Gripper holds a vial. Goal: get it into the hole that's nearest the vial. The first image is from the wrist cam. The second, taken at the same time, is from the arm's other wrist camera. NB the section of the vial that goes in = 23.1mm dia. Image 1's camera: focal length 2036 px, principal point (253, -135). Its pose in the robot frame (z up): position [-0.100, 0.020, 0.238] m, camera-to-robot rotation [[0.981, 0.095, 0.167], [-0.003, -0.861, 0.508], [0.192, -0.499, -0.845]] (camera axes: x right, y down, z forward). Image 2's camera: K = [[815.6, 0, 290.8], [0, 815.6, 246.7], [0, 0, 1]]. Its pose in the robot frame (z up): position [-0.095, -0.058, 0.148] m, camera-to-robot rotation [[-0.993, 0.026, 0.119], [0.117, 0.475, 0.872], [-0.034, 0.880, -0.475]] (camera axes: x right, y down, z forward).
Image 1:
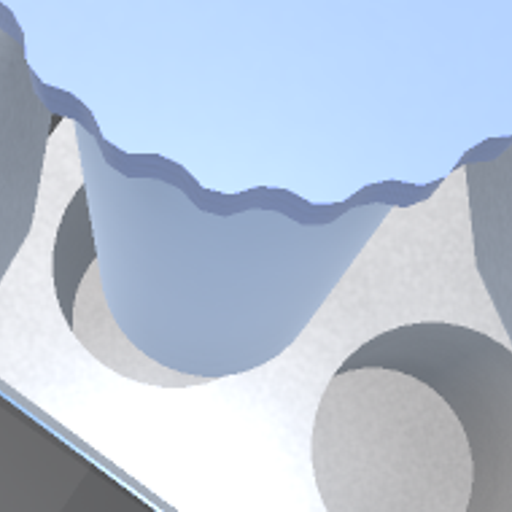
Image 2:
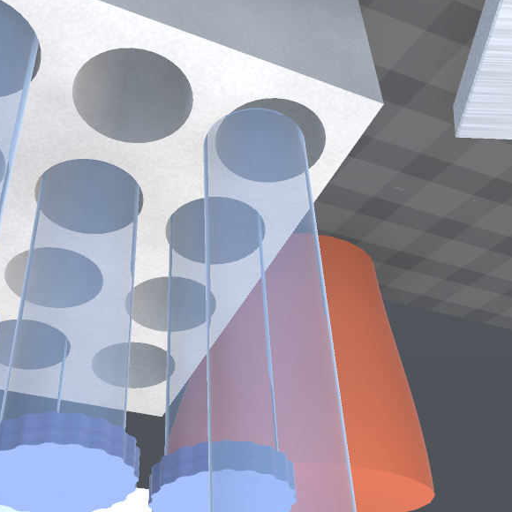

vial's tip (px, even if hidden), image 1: (211, 262)
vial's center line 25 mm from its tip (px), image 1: (220, 227)
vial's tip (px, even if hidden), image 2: (254, 145)
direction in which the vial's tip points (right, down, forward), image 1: [-0.05, 0.32, 0.95]
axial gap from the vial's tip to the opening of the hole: 0 mm
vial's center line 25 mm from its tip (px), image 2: (260, 225)
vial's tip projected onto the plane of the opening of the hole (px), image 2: (254, 144)
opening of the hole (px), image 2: (270, 142)
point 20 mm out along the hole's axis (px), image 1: (178, 234)
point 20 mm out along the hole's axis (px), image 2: (276, 205)
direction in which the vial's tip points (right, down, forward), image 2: [-0.08, -0.75, 0.66]
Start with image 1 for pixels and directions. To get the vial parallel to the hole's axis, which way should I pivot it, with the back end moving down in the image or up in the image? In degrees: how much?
0.0°
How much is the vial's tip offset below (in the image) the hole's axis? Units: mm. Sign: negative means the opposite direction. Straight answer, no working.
0
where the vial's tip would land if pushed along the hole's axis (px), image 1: (211, 263)
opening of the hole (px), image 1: (175, 261)
